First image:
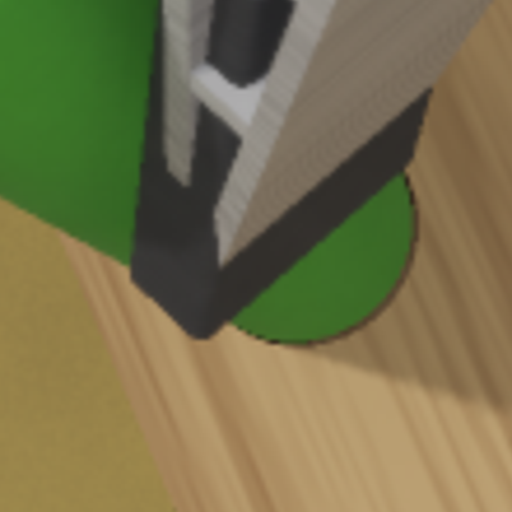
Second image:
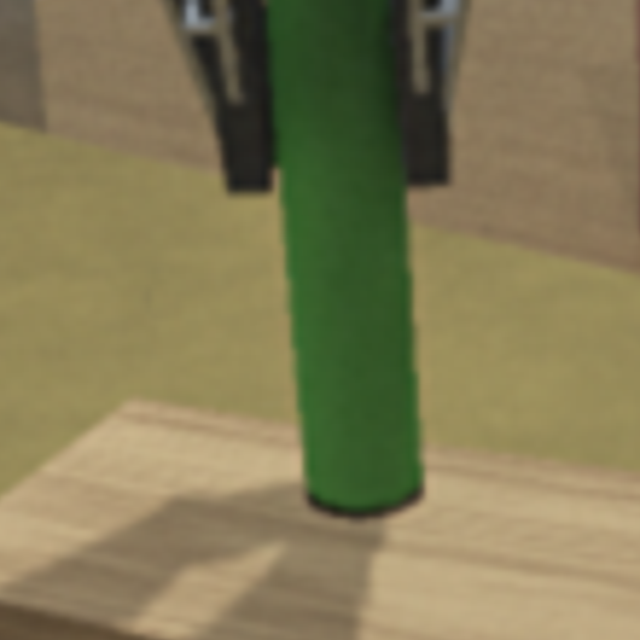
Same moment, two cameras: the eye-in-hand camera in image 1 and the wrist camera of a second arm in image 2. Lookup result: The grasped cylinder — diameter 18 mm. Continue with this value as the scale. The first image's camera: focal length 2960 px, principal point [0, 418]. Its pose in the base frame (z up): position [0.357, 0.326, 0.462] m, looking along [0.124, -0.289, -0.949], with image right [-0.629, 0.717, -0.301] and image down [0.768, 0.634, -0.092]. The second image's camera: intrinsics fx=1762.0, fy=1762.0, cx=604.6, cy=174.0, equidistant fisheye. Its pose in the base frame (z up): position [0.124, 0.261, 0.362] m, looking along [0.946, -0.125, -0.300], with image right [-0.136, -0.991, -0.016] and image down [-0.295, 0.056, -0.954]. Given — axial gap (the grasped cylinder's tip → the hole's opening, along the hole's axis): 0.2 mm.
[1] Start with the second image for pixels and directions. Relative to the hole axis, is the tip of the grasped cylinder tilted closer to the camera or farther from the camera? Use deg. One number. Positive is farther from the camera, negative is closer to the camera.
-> 0
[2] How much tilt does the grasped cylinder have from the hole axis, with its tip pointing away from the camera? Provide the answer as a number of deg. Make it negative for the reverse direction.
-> 0
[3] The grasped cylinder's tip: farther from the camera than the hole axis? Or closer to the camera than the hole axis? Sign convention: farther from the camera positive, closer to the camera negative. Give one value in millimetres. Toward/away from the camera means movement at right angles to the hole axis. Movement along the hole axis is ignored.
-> 0.0
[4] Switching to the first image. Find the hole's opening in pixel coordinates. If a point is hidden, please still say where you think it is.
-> [301, 230]
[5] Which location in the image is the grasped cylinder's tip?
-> [301, 229]
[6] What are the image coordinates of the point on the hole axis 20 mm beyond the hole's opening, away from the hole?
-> [244, 187]
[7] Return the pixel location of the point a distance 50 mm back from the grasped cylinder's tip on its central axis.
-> [135, 104]
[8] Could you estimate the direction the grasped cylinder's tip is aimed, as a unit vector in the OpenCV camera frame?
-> [0.30, 0.09, 0.95]
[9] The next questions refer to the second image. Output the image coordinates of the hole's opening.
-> [365, 490]
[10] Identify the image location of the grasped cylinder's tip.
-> [365, 489]
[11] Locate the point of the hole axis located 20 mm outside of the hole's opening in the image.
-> [355, 368]
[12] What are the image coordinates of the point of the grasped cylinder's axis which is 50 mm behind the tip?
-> [342, 171]
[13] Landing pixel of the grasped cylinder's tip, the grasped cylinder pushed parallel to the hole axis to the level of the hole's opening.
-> [365, 490]
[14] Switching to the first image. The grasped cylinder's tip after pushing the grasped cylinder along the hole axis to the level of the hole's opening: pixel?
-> [301, 230]
